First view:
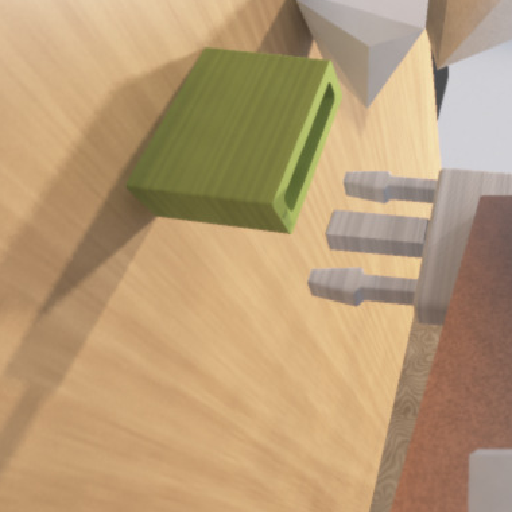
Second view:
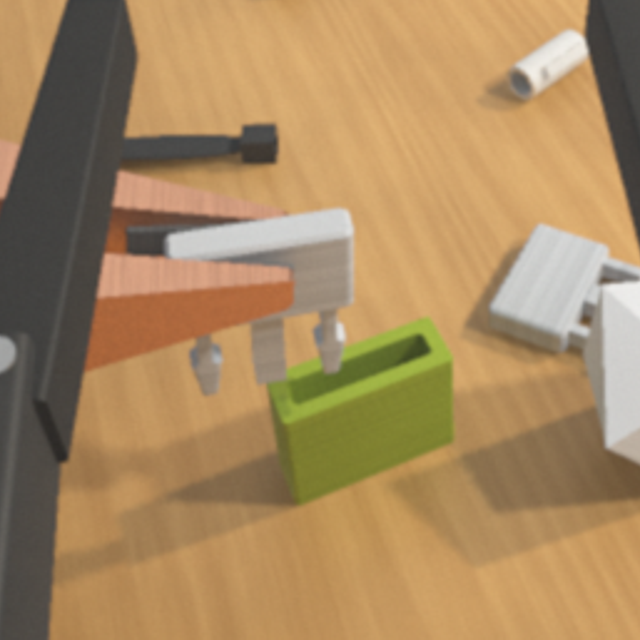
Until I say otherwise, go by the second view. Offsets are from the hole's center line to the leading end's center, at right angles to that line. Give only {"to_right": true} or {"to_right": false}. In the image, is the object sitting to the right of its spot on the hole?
{"to_right": false}
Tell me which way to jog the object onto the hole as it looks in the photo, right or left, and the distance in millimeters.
Right, 21 millimeters
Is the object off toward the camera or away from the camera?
toward the camera
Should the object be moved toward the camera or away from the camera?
away from the camera
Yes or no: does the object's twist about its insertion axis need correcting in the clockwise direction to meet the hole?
No
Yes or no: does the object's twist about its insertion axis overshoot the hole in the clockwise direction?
Yes
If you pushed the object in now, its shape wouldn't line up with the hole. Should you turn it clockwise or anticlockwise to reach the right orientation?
Turn it anticlockwise.
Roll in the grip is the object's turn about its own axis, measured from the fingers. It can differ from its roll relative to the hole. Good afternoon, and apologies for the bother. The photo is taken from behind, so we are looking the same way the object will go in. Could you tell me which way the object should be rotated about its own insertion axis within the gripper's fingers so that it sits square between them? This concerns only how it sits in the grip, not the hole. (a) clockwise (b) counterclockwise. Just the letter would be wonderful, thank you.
a
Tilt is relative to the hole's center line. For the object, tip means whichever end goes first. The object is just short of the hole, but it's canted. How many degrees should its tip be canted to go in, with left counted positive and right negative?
-3°
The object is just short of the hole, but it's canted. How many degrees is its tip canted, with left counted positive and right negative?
+3°
